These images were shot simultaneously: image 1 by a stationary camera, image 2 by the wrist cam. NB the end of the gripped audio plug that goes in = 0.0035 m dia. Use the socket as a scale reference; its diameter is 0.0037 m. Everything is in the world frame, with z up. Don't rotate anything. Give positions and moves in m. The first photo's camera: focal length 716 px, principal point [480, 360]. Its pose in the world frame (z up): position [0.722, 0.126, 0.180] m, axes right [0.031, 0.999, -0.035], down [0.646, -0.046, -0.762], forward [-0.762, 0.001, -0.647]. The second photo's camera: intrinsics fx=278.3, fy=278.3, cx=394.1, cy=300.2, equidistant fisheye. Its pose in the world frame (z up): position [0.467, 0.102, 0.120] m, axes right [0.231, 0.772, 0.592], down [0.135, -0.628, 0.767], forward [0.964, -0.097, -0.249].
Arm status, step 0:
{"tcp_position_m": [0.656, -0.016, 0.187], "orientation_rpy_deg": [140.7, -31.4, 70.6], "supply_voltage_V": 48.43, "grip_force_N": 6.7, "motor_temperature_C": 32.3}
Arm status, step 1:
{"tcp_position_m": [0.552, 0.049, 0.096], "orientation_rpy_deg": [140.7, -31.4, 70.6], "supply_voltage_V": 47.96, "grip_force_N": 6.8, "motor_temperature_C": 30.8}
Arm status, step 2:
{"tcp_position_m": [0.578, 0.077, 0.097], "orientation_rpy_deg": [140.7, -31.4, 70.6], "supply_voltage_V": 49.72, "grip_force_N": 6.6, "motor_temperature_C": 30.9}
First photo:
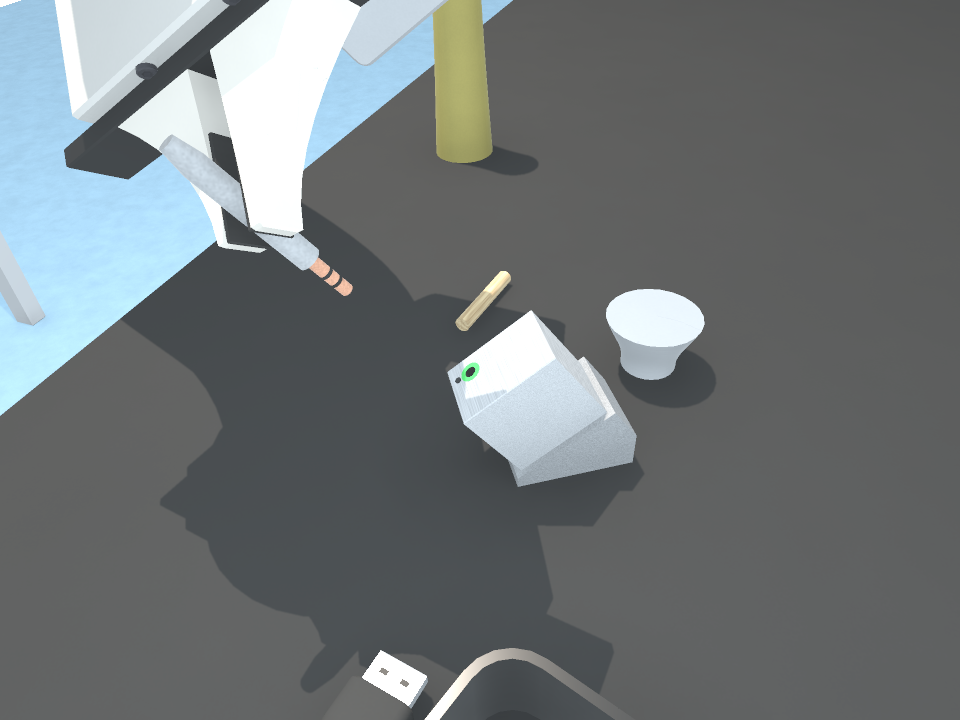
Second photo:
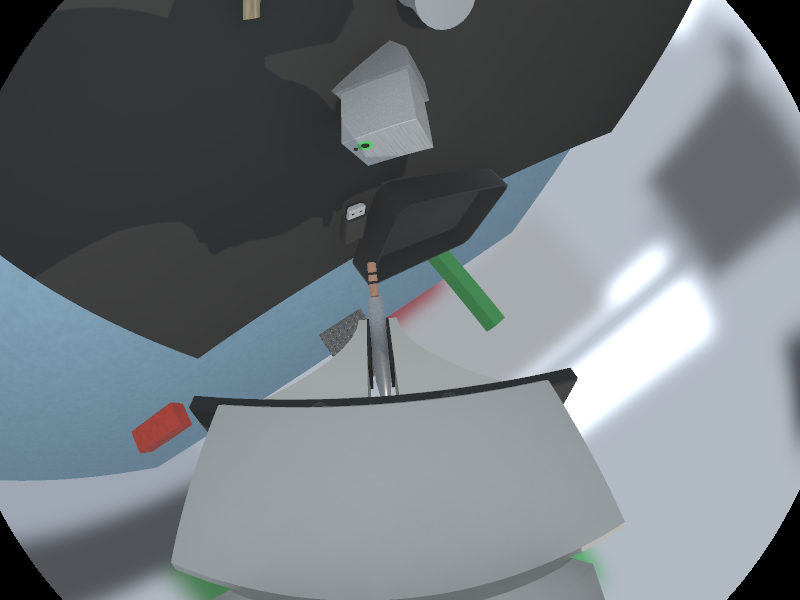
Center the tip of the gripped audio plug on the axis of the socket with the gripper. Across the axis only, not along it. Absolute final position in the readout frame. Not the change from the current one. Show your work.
Now at [0.578, 0.077, 0.097]
Move by [-0.006, 0.002, 0.002]
x: 0.578 - 0.006 = 0.572
y: 0.077 + 0.002 = 0.079
z: 0.097 + 0.002 = 0.099
=> [0.572, 0.079, 0.099]
